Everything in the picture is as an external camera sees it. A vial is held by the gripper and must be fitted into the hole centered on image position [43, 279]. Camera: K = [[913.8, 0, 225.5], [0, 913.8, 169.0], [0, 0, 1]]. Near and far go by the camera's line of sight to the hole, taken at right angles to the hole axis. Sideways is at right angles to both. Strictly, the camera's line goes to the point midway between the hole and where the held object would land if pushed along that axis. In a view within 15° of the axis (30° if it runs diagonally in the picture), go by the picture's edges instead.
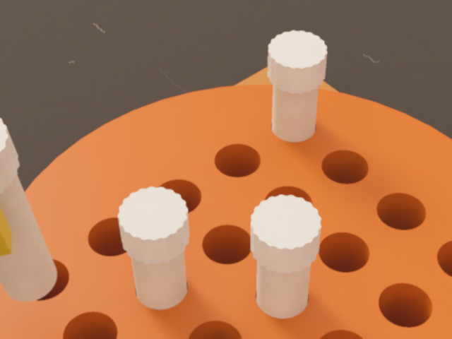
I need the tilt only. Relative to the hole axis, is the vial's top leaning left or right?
Left
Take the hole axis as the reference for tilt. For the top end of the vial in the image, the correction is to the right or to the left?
right
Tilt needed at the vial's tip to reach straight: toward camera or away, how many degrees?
Toward, 5°
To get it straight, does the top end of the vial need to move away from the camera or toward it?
Away
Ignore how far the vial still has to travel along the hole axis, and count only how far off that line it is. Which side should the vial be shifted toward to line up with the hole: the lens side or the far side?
the far side
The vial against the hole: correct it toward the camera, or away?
away
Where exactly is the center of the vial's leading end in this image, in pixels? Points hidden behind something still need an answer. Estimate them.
(30, 279)
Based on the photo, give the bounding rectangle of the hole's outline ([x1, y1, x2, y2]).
[17, 258, 69, 300]
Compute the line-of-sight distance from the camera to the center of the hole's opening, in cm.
28.8 cm
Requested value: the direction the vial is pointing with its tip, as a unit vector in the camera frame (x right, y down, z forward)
[0.07, 0.60, 0.80]
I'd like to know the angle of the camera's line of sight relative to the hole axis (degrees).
38°
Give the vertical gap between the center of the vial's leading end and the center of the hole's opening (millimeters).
16.5 mm
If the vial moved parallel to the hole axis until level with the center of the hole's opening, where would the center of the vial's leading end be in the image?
(40, 312)
